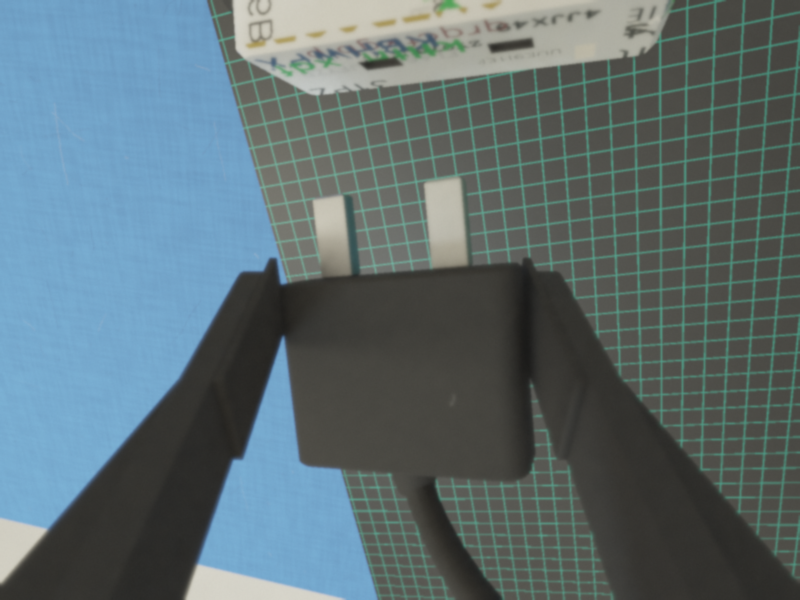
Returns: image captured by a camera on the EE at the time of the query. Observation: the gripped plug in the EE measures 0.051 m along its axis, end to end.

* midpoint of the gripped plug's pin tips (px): (386, 188)
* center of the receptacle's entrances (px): (443, 55)
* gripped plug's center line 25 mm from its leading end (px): (400, 324)
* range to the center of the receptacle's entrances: 9.3 cm
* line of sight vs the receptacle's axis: 71°
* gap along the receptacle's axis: 20.8 mm
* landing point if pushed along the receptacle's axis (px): (383, 66)
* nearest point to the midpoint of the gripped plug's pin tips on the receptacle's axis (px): (444, 183)
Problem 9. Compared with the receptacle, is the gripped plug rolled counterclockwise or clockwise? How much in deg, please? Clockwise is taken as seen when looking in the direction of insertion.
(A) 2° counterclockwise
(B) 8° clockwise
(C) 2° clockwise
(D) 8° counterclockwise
A
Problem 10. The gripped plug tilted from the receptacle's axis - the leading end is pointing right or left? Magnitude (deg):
4° left
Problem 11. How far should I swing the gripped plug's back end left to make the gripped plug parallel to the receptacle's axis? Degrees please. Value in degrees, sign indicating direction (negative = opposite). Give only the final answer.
4
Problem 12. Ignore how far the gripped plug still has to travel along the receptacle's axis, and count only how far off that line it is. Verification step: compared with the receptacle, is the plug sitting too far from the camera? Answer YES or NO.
YES
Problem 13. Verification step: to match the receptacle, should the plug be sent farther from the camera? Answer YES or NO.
NO
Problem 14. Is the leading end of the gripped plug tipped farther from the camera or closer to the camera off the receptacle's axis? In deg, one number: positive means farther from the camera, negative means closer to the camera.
1
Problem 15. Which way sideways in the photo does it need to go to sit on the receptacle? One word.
right
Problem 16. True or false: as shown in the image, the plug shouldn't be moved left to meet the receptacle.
True
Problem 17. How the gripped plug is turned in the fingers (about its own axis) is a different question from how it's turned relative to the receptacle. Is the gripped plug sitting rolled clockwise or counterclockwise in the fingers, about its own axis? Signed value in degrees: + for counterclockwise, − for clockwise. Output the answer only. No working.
21
